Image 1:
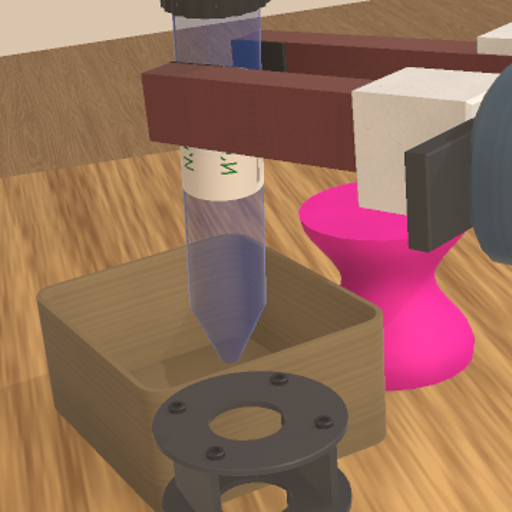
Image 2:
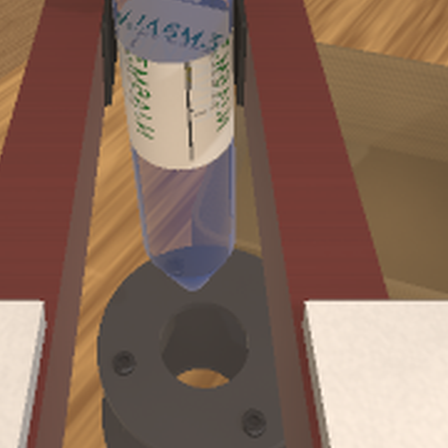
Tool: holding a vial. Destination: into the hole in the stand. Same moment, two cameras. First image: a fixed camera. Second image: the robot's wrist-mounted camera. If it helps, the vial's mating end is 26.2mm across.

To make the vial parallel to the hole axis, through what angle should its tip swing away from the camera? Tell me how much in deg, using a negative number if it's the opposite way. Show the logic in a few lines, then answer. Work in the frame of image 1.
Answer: If it were straight, the vial would be seen about 63° from end-on
It's seen about 56° from end-on
Its back end leans 63 - 56 = 7° nearer to the camera, so its tip points further from the camera
=> -7

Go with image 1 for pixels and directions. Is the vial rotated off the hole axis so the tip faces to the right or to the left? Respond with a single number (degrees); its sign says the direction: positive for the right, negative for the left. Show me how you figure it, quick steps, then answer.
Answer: Tip at [230, 358]
50 mm back along its center line: [225, 233]
If it were straight, that would be at [217, 226]
The difference has a component of 6.5 px to the right
At about 3.02 px/mm, that's 6.5 / 3.02 = 2.2 mm
Its back end leans asin(2.2 / 50) = 3° that way, so its tip points to the left
=> -3
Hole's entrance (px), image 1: [247, 420]
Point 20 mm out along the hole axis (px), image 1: [242, 371]
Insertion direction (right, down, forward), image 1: [0.12, 0.89, 0.44]
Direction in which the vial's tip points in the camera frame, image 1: [0.09, 0.83, 0.54]
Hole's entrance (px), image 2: [203, 342]
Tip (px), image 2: [192, 280]
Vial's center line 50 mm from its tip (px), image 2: [184, 173]
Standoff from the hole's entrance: 26.6 mm
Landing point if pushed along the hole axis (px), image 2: [191, 336]
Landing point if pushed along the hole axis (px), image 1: [235, 422]

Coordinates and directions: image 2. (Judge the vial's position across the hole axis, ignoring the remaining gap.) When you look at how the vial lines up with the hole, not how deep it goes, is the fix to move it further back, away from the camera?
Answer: No

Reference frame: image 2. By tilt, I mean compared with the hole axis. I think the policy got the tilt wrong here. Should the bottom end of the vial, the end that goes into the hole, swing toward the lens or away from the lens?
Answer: toward

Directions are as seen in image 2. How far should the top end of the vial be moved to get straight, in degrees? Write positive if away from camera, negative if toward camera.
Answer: +7°

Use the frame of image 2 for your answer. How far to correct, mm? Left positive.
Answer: -3.9 mm

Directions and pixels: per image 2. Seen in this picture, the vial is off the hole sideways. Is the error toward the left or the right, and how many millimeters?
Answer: Toward the left, 3.9 mm
